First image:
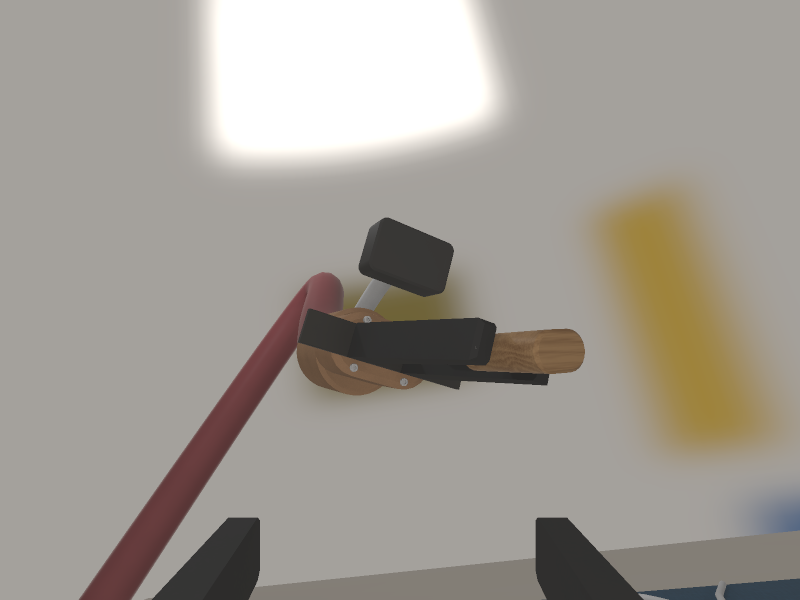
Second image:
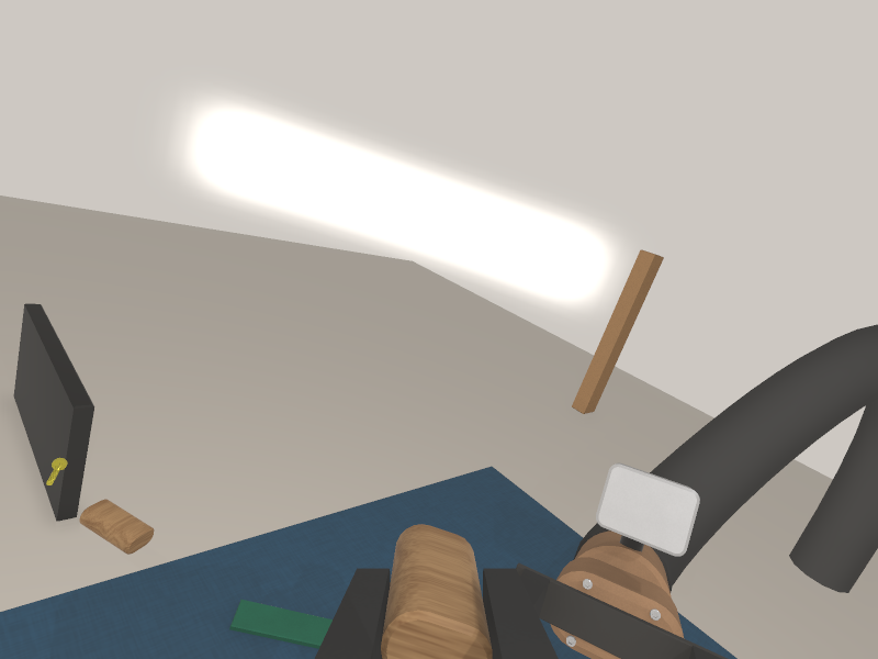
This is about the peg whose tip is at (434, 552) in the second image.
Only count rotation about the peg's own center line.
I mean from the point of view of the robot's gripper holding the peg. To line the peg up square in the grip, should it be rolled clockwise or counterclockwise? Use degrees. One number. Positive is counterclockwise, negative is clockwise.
18.8

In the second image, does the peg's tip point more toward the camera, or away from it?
away

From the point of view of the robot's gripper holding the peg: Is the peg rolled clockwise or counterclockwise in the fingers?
clockwise

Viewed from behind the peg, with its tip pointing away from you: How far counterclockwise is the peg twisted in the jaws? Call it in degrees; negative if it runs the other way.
-18.8
